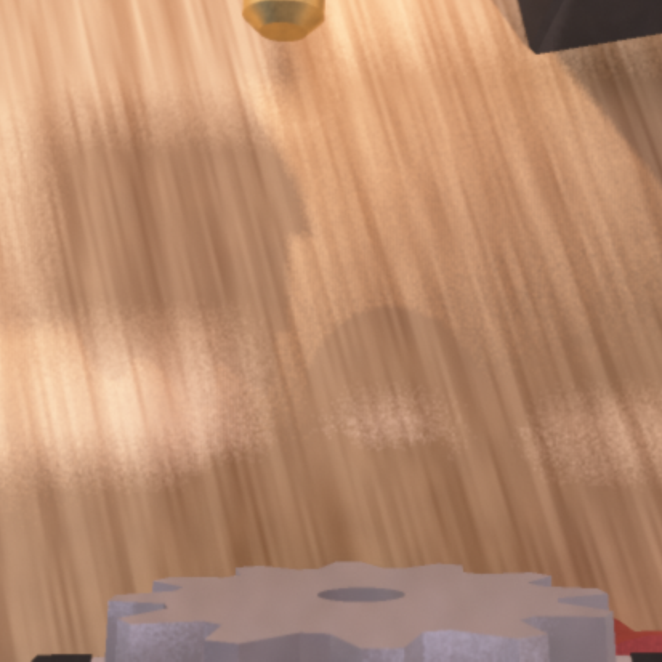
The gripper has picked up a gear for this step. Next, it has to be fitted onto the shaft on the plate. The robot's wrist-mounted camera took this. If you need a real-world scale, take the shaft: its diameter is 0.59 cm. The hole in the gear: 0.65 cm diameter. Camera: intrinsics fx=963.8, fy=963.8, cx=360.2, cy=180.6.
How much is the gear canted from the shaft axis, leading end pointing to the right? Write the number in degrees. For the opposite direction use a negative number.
-1
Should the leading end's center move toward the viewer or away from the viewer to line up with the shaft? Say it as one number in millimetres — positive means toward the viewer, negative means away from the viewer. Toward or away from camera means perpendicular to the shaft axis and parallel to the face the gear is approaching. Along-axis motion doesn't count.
12.7
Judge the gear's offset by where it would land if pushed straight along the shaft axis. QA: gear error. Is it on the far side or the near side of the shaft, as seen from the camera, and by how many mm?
Far side, 12.7 mm
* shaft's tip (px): (283, 32)
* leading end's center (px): (361, 594)
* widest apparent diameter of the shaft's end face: 49 px
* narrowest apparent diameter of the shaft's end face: 19 px
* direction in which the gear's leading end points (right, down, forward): [0.00, -0.97, 0.25]
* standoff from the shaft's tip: 38.9 mm
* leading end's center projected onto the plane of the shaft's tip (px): (366, 94)
